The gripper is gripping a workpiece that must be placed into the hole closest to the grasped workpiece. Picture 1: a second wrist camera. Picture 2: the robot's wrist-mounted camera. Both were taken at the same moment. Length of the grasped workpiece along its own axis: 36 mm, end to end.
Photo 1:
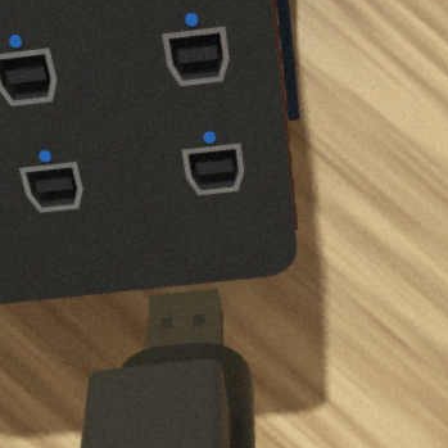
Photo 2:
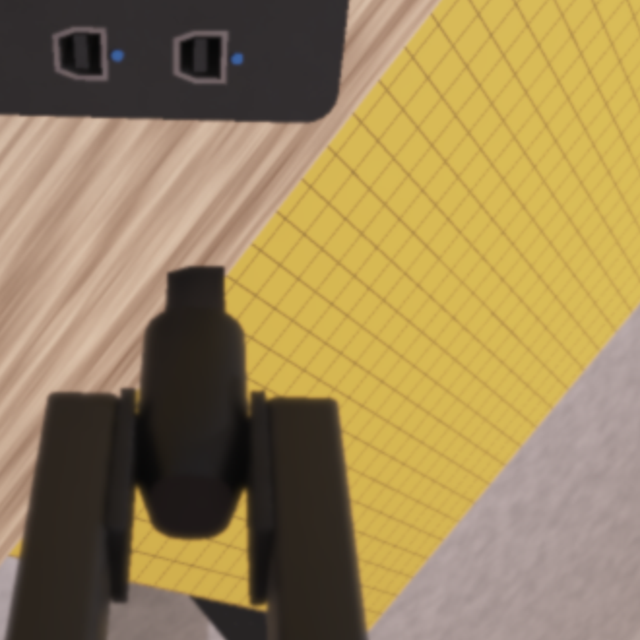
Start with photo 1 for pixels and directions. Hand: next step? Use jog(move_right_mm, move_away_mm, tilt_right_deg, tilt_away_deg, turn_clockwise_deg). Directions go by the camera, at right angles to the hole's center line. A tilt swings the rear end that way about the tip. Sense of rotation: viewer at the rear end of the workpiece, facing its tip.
jog(0.0, 0.1, 0, 0, 0)
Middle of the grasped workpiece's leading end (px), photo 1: (188, 315)
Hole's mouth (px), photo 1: (197, 57)
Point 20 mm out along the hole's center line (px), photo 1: (195, 118)
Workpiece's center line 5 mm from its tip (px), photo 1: (187, 342)
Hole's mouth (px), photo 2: (200, 57)
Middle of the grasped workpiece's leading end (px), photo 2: (195, 289)
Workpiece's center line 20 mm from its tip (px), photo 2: (193, 397)
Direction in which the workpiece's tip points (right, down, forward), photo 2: [0.00, -0.62, 0.78]
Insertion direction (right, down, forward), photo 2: [0.00, -0.63, 0.78]
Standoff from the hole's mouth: 67 mm
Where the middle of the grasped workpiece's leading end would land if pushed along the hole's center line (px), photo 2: (201, 57)
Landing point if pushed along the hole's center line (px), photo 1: (197, 56)
